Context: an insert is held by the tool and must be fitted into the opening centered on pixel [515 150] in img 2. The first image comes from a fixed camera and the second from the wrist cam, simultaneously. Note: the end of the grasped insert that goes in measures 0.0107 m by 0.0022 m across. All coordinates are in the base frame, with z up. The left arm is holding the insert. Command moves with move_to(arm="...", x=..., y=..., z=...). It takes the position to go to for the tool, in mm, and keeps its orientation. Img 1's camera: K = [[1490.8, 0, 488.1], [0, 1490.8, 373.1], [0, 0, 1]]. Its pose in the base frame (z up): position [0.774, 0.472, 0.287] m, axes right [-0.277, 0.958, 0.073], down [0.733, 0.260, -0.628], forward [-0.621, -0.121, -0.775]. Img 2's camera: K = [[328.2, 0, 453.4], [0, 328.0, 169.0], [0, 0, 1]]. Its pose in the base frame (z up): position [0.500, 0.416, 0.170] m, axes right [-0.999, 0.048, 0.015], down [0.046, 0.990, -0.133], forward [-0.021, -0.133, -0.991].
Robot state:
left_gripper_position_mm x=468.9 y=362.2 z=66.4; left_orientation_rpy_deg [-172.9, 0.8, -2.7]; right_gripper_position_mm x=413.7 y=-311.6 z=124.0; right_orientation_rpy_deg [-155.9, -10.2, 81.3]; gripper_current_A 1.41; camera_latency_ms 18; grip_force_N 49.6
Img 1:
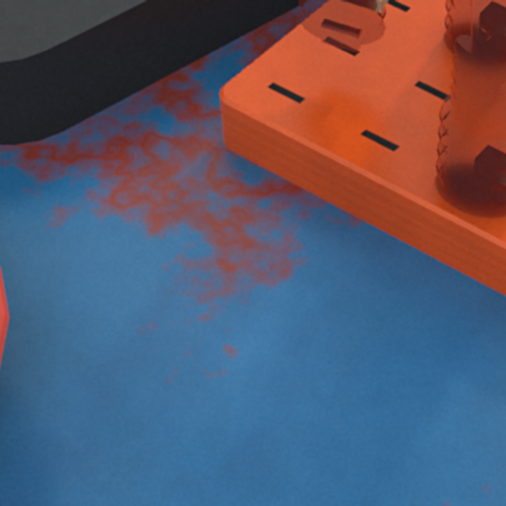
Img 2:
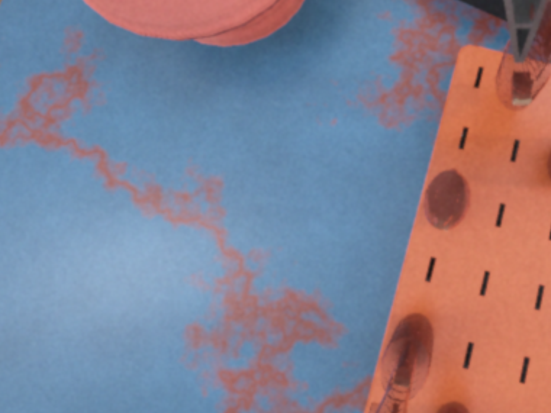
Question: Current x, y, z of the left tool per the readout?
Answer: x=468.9 y=362.2 z=66.4
